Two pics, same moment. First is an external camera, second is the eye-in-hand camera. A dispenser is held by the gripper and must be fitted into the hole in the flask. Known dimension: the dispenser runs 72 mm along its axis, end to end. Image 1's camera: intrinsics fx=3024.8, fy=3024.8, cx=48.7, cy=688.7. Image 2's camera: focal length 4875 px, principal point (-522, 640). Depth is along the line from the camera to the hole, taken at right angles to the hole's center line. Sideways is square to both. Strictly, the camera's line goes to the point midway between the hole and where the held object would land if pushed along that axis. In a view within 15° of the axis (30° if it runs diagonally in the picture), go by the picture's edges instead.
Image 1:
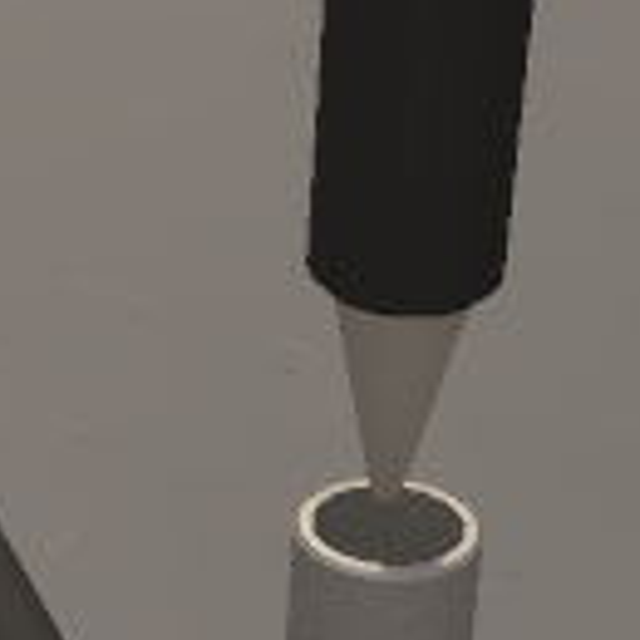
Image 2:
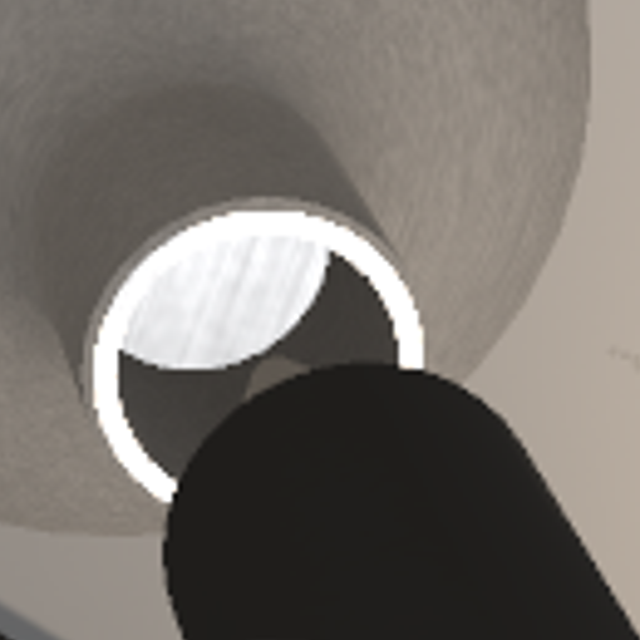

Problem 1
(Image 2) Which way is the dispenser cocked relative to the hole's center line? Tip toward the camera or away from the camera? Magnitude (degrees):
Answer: 0°

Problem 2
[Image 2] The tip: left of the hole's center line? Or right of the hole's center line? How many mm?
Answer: right, 0.4 mm
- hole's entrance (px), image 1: (388, 524)
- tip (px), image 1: (385, 494)
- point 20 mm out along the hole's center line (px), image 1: (410, 261)
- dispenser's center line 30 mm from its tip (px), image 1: (421, 81)
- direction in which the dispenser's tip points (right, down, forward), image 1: [-0.01, 0.83, 0.56]
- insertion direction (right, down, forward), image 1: [-0.01, 0.82, 0.57]
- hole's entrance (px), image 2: (258, 369)
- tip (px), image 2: (276, 381)
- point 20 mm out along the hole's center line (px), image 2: (347, 553)
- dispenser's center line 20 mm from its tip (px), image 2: (368, 573)
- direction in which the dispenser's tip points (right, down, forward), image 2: [0.00, -0.37, 0.93]
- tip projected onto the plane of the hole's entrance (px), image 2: (266, 361)
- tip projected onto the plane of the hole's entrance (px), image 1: (382, 525)

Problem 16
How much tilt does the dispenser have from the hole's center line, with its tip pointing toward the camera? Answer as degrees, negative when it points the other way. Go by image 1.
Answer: 0

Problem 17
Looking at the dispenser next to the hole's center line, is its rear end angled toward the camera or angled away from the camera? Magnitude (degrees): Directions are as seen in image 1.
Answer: 0°
